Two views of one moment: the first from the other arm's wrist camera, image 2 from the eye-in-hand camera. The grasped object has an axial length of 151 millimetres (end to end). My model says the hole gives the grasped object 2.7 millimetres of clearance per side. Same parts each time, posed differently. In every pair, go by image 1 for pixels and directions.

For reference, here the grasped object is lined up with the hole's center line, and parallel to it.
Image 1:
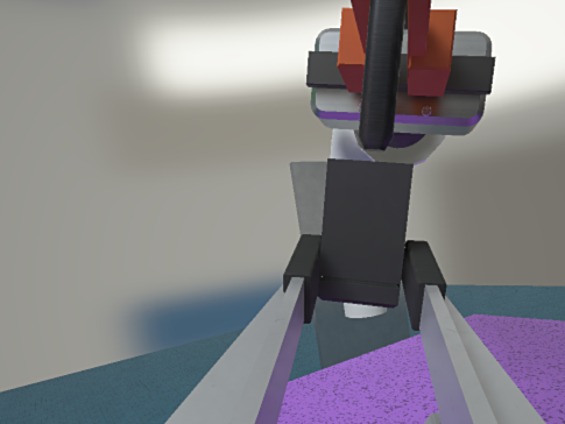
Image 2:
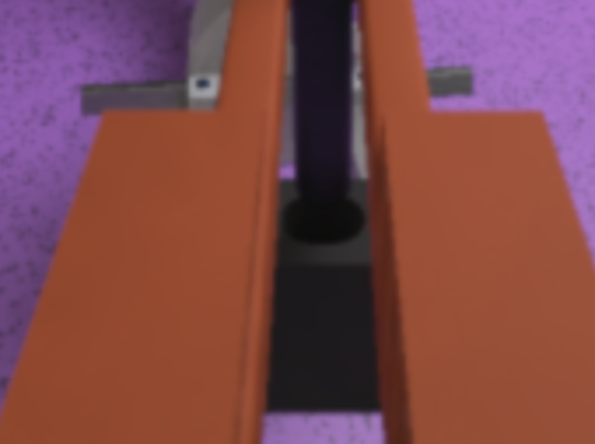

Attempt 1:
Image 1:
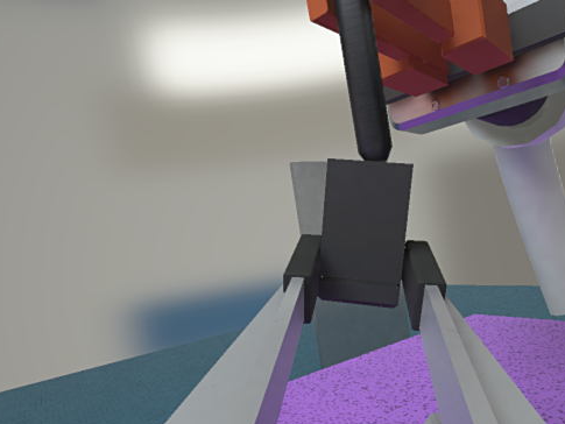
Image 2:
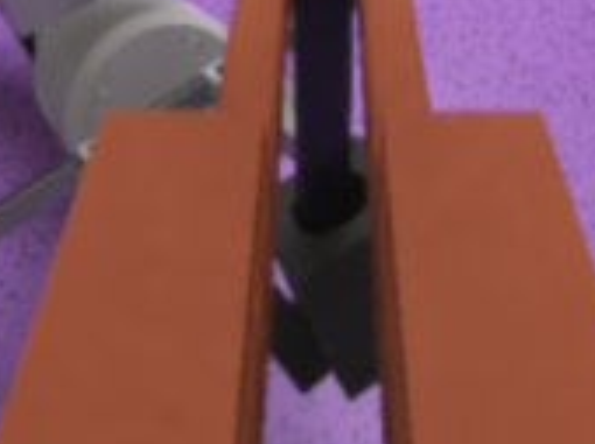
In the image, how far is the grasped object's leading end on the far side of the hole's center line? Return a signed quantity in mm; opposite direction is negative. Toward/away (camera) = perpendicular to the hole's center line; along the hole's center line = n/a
-0.5
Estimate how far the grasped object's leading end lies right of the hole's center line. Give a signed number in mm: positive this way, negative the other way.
1.3
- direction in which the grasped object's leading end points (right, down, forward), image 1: [0.17, 0.98, 0.10]

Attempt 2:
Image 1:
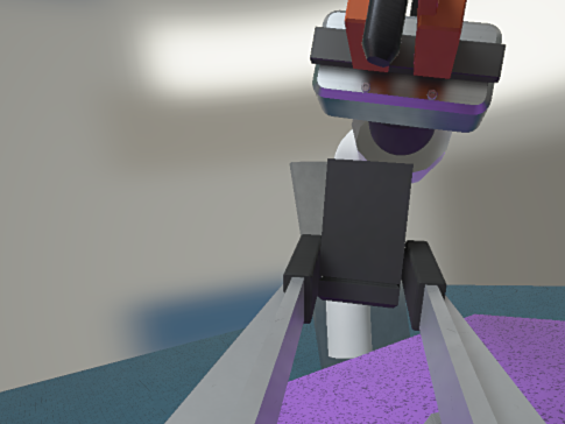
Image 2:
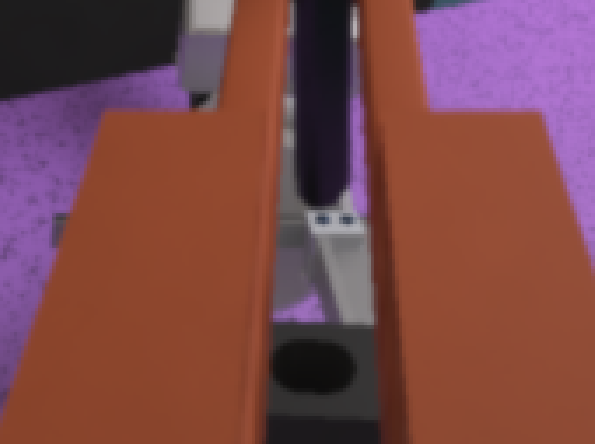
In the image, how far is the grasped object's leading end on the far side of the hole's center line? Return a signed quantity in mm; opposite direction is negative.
-12.3
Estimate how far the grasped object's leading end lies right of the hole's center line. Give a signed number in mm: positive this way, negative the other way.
-1.3
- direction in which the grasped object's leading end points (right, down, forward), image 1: [-0.17, 0.98, 0.01]

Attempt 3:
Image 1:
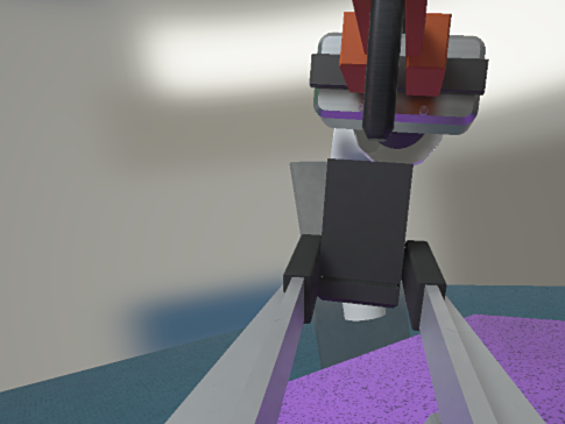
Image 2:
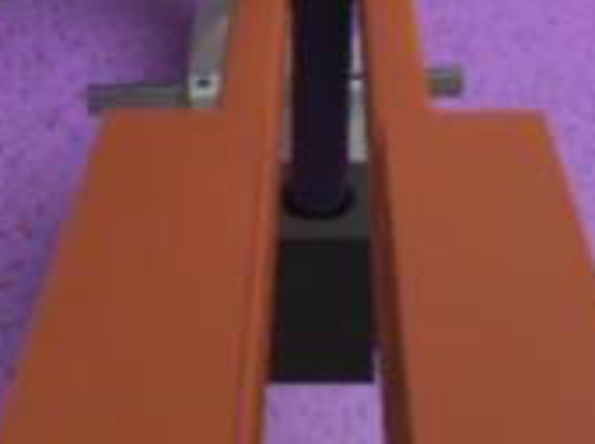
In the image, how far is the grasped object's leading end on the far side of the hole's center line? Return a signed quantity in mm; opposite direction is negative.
12.2
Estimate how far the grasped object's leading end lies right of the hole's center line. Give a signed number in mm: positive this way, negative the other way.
0.5
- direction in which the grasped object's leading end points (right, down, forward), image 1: [-0.07, 0.99, 0.15]

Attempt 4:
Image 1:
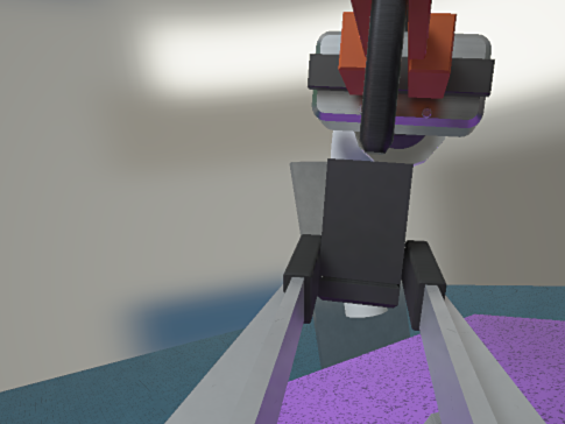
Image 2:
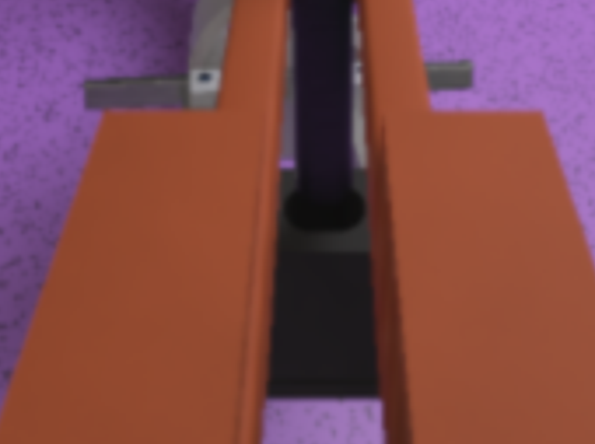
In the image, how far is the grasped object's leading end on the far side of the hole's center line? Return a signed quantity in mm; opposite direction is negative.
2.1
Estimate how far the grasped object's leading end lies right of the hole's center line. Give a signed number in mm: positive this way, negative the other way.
0.3
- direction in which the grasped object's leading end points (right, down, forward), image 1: [-0.09, 0.98, 0.15]
